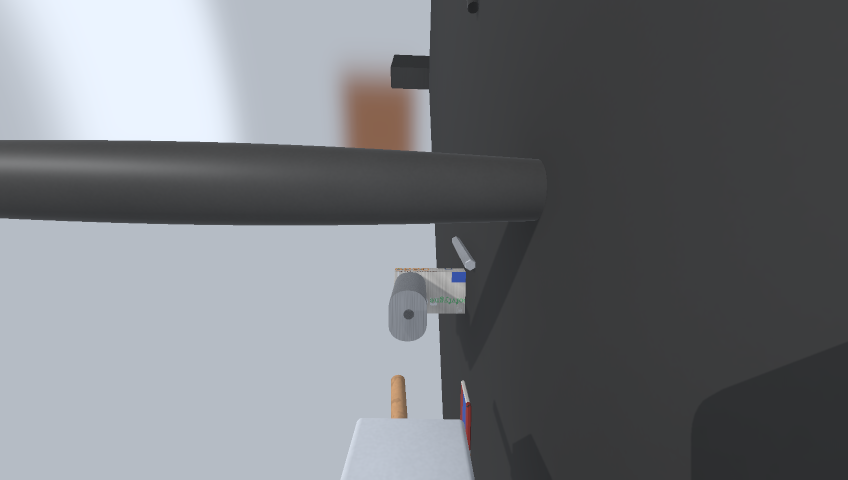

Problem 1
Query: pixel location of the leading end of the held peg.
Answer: (397, 380)
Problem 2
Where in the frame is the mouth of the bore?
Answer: (408, 314)
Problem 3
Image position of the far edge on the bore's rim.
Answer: (408, 319)
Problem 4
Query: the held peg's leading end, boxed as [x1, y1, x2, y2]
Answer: [390, 374, 404, 386]
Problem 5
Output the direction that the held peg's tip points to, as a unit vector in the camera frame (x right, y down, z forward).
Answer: [-0.14, -0.25, 0.96]
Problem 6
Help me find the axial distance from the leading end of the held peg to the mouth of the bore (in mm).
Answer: 68
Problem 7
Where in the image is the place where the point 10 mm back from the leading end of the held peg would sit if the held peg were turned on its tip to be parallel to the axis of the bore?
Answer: (395, 400)
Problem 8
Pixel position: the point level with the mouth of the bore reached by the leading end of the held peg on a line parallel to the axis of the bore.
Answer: (406, 306)
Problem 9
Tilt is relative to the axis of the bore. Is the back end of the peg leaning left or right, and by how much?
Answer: Right, 6°
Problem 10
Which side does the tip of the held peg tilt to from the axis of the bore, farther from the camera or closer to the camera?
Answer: closer
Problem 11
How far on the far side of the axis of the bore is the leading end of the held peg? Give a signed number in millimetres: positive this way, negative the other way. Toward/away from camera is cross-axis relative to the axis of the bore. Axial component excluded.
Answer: -4
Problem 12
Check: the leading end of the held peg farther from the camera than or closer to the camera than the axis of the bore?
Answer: closer
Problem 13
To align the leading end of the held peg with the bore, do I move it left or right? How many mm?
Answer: 1 mm right
